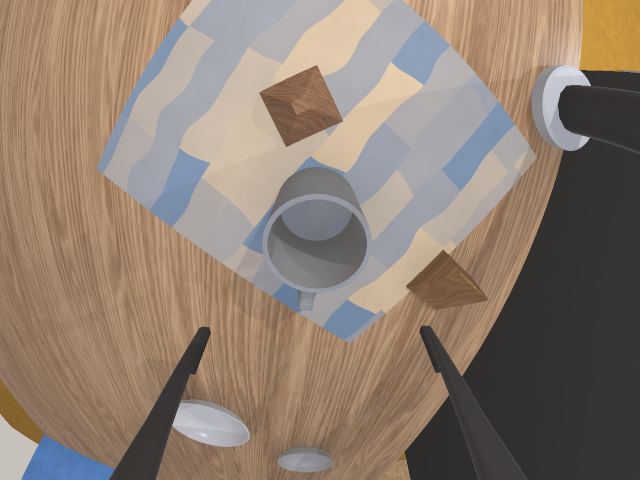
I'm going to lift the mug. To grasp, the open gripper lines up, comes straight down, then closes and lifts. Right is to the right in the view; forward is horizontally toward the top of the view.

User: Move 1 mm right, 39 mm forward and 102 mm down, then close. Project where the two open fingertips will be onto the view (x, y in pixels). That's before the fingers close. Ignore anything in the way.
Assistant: (244, 193) and (386, 193)

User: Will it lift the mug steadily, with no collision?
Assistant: No
